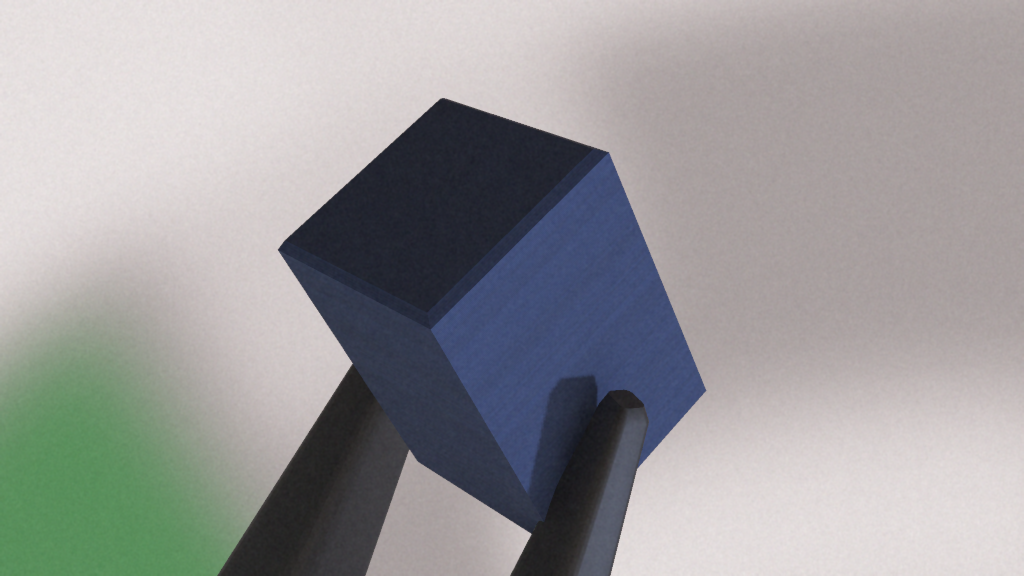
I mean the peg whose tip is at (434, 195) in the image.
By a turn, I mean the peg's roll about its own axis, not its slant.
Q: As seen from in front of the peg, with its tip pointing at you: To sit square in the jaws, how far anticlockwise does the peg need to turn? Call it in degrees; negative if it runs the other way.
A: -12.8

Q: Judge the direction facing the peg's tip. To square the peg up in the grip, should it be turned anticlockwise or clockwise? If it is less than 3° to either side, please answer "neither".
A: clockwise

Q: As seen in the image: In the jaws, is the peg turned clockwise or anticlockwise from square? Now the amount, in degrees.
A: anticlockwise, 12.8°
